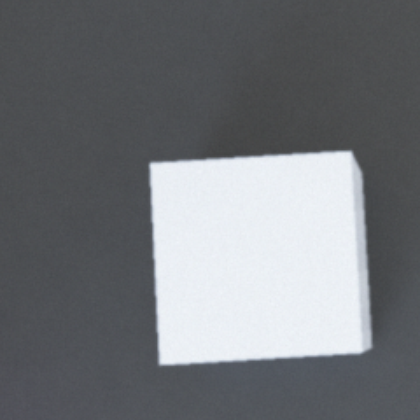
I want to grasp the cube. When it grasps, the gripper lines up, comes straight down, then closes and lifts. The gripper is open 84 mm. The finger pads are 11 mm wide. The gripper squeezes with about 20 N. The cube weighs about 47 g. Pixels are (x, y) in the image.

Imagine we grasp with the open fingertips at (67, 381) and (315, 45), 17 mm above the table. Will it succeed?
No
